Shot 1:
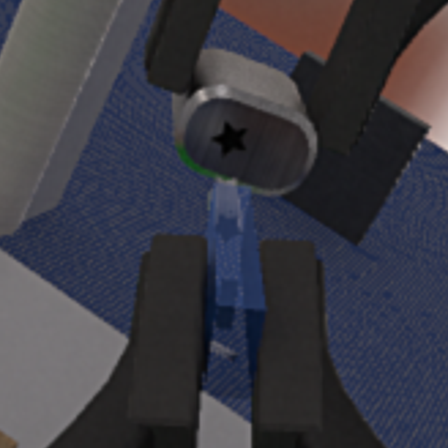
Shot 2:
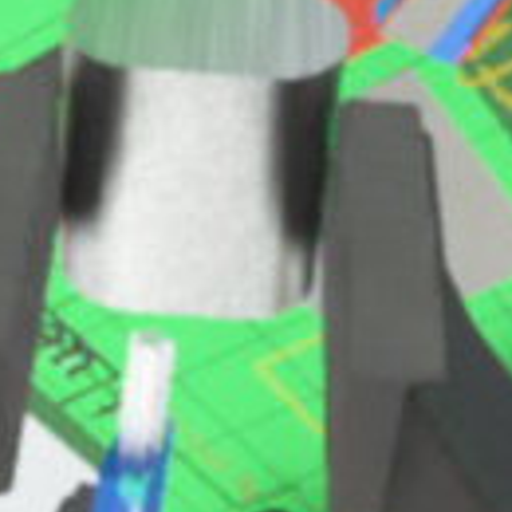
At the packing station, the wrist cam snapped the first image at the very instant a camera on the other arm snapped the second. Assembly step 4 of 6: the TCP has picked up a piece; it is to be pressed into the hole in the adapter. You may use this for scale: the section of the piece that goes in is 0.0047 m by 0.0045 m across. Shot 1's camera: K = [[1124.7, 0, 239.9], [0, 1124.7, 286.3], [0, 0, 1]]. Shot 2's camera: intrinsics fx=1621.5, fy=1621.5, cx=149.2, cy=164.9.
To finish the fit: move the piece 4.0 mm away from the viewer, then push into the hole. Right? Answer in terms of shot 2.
Not yet. That move goes the wrong way. Swing the piece's rear end 3° to the right, pivoting on its tip. Roll it 13° clockwise, as seen from its rear end. Move the piece 4.0 mm toward the viewer. Then guide it straight in.
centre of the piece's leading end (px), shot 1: (224, 188)
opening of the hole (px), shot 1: (230, 139)
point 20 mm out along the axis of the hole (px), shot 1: (238, 181)
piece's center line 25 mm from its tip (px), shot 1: (228, 244)
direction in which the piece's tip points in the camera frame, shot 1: [-0.03, -0.39, 0.92]
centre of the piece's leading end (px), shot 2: (150, 339)
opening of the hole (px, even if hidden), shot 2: (156, 266)
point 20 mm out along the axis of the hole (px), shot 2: (147, 416)
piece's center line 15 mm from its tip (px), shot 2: (137, 443)
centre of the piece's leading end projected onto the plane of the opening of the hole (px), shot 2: (157, 240)
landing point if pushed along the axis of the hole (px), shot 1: (220, 161)
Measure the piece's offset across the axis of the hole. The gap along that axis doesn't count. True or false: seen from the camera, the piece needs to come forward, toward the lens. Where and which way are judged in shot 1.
True
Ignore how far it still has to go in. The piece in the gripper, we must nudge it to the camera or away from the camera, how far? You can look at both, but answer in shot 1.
To the camera, 3.3 mm.
